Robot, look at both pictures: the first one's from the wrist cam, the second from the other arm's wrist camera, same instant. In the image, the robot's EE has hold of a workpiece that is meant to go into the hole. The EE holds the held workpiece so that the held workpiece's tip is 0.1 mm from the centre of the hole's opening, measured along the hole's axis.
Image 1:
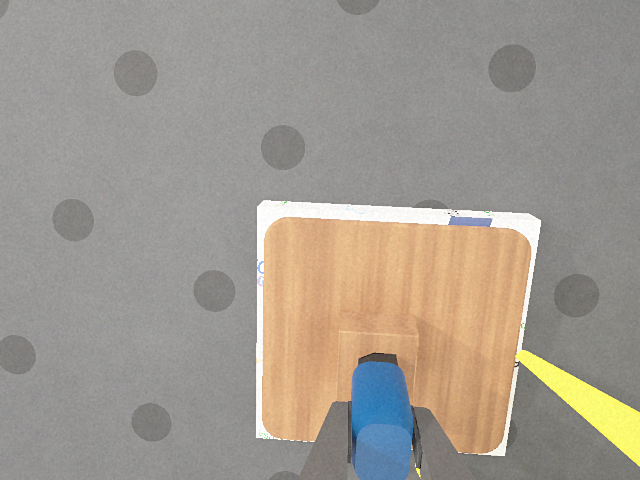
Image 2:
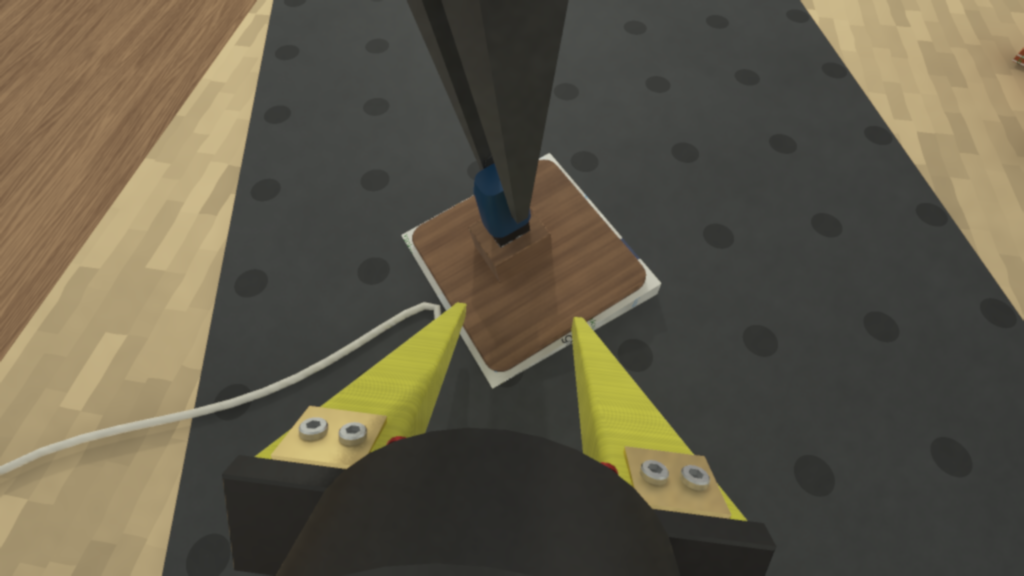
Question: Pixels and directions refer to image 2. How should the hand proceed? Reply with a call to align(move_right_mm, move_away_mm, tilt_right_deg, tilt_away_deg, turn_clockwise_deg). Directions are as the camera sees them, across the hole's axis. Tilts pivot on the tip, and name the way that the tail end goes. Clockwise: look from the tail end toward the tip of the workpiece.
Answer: align(0.0, 0.0, 0, 0, 0)
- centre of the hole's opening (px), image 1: (375,375)
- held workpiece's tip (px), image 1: (375,375)
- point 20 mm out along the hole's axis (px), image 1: (379,417)
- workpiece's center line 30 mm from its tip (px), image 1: (382,445)
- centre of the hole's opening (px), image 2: (508,229)
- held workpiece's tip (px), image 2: (508,229)
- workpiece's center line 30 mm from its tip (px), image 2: (499,183)
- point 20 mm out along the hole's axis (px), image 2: (502,200)
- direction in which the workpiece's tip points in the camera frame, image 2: [0.10, 0.43, 0.90]
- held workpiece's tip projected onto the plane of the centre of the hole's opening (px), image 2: (508,229)
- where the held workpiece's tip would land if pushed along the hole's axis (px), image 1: (375,375)
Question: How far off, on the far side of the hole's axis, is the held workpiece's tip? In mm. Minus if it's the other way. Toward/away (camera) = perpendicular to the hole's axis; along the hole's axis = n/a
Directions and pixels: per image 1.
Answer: 0.0
